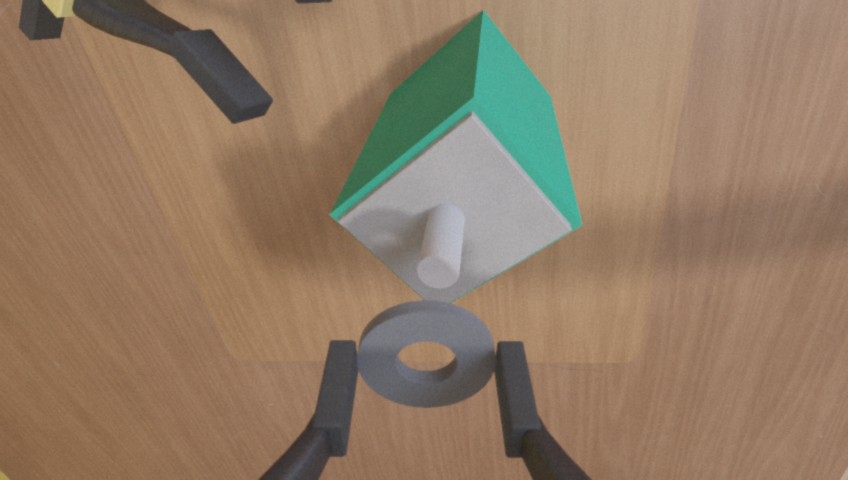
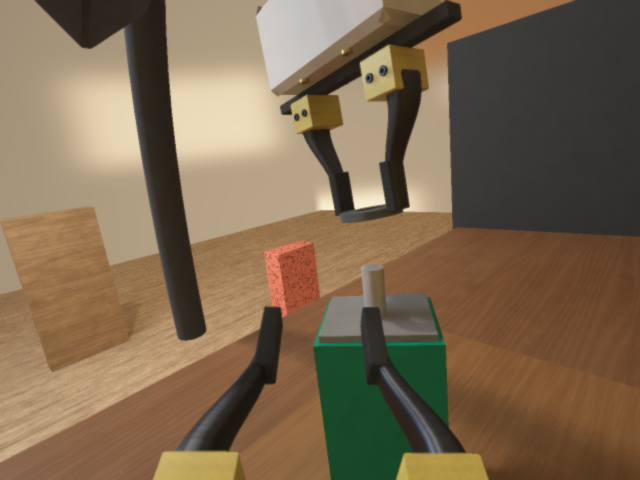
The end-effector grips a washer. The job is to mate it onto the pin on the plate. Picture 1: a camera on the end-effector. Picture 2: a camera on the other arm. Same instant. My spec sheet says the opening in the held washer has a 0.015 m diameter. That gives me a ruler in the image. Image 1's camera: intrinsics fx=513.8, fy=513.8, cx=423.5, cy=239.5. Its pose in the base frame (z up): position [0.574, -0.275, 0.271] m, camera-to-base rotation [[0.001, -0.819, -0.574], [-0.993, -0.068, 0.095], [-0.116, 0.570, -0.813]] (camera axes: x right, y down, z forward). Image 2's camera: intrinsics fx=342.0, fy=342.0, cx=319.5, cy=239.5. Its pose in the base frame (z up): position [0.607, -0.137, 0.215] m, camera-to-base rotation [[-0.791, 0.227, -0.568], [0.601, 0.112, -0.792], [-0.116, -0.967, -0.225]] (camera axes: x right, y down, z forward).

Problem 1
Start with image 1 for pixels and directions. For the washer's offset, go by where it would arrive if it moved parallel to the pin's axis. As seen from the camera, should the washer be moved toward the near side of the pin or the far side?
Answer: near
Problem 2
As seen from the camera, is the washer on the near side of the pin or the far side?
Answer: far
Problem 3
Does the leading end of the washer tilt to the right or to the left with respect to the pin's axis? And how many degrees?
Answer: Left, 6°
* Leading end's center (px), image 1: (426,350)
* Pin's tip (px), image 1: (438,272)
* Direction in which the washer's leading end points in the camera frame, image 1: [0.01, -0.57, 0.82]
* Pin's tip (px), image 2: (372,267)
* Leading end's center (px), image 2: (371,216)
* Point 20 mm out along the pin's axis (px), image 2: (369,232)
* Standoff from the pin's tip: 0.0279 m
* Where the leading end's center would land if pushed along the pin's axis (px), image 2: (375,266)
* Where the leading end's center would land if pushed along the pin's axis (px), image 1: (437,279)
